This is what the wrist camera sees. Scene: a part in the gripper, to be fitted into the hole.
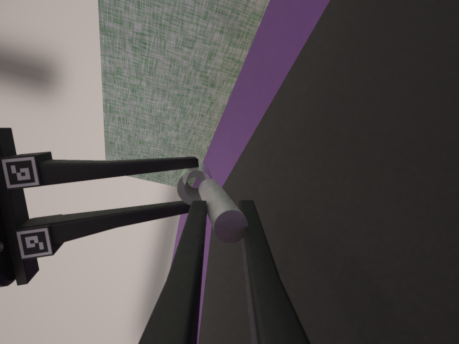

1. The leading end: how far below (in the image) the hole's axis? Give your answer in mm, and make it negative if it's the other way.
0.3
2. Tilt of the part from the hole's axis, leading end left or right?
Left
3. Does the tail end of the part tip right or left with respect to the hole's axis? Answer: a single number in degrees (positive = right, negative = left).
5
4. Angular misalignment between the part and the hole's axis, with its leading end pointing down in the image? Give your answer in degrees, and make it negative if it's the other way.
0
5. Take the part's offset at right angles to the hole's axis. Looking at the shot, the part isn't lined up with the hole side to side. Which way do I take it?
Left
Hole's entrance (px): (195, 188)
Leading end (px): (209, 189)
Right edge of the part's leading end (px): (220, 189)
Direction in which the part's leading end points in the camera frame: [-0.18, -0.14, 0.97]
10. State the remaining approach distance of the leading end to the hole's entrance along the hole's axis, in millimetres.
Unclear from nearly end-on: probably 0 to 17 mm. A look from the side would help.
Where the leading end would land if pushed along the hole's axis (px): (209, 188)
